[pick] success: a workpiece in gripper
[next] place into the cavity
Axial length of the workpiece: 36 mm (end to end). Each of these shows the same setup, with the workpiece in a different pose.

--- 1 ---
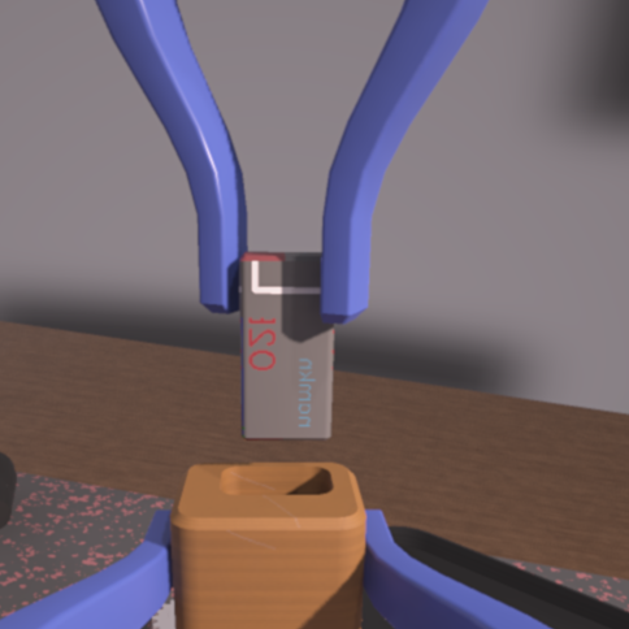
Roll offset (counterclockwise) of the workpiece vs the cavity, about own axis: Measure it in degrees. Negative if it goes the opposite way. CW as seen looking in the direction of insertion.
0
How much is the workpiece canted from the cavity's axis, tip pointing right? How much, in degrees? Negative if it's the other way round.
0
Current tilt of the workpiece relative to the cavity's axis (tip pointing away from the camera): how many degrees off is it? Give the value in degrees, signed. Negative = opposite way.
0
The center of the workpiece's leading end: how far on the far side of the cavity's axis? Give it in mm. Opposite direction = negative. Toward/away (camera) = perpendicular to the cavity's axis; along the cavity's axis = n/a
-1.0
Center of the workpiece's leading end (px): [285, 434]
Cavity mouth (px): [276, 480]
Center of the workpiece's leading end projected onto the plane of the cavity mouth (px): [285, 482]
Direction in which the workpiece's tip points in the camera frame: [0.00, 0.95, 0.30]

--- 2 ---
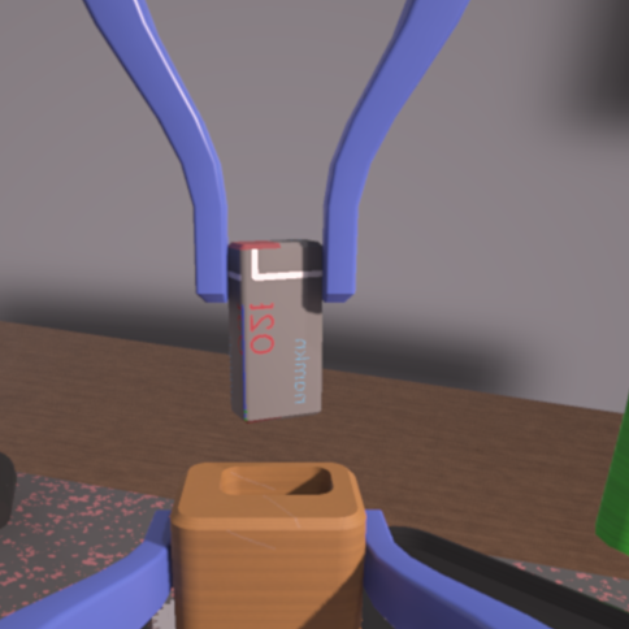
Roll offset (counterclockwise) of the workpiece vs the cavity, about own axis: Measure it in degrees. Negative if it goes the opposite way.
21
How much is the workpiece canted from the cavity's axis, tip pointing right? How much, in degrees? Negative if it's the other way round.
1
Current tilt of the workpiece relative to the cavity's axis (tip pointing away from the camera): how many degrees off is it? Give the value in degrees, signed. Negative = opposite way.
0
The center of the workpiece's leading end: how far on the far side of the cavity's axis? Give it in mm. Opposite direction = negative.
7.5
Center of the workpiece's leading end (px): [276, 413]
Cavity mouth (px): [276, 480]
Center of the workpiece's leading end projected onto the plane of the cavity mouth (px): [275, 466]
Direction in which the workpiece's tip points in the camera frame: [0.01, 0.95, 0.30]

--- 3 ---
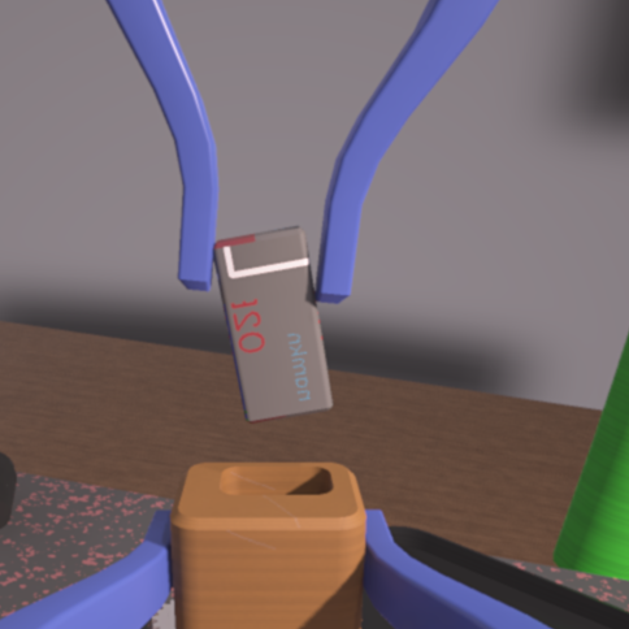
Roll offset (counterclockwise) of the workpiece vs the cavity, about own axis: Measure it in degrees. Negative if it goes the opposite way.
1
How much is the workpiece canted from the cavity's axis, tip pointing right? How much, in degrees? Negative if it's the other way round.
10
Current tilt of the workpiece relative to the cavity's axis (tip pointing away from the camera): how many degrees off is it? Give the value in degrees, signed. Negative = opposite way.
0
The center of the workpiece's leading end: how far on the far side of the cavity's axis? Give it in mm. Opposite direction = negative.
1.8
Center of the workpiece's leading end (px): [288, 411]
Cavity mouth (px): [276, 480]
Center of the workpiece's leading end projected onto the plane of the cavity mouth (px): [288, 476]
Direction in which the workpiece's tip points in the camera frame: [0.17, 0.94, 0.30]

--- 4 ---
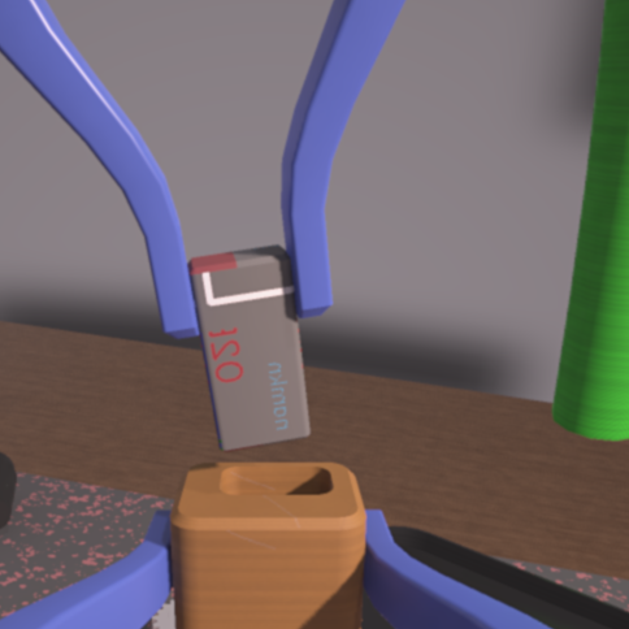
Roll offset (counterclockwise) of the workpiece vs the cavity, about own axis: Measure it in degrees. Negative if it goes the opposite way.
7
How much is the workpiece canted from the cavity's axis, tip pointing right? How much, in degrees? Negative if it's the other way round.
7
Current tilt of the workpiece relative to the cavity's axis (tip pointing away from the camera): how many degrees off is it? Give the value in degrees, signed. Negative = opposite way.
8
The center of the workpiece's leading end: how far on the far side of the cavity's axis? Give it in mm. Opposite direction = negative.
-5.7
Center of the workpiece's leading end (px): [263, 436]
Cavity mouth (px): [276, 480]
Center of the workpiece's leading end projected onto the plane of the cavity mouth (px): [263, 491]
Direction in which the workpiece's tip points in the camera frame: [0.12, 0.89, 0.43]
